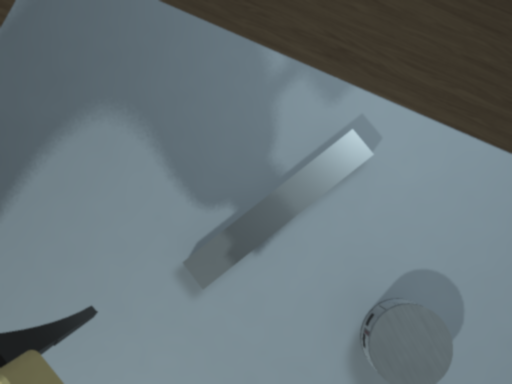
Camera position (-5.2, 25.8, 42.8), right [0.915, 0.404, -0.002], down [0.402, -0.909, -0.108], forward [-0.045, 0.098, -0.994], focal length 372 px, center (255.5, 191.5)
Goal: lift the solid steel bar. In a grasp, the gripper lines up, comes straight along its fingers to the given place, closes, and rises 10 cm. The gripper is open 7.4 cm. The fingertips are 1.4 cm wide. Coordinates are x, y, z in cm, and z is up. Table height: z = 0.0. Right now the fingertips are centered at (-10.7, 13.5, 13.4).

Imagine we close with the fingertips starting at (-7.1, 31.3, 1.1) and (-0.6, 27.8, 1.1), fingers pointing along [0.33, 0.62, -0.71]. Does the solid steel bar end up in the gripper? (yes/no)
yes
